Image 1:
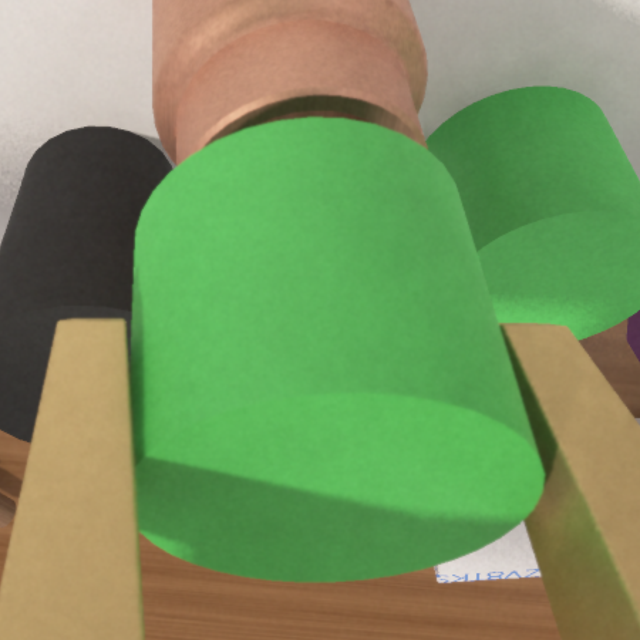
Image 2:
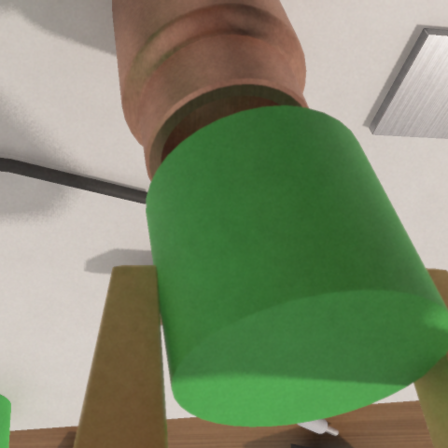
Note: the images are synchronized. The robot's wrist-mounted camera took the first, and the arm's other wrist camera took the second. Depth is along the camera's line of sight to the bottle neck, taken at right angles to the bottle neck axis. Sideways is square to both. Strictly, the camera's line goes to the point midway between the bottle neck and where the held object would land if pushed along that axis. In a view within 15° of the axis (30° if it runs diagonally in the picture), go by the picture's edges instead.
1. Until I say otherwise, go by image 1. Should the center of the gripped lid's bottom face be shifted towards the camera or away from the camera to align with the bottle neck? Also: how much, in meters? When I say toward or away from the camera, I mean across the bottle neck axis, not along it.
0.001 m away

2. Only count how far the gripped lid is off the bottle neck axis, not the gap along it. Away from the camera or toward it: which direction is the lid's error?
Toward the camera.
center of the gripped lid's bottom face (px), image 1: [292, 245]
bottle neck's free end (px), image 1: [300, 194]
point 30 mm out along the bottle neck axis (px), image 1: [335, 415]
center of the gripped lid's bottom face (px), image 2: [252, 197]
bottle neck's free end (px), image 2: [229, 156]
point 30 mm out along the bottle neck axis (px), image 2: [271, 304]
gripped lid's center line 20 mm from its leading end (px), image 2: [285, 301]
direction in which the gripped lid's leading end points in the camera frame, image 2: [-0.09, -0.79, 0.60]
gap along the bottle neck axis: 0.009 m
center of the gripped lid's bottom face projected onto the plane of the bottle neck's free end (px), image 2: [241, 159]
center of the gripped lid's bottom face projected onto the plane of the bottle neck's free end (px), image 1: [284, 188]

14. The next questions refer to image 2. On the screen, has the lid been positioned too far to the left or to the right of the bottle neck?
It has been positioned too far to the right.

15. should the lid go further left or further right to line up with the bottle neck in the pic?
further left
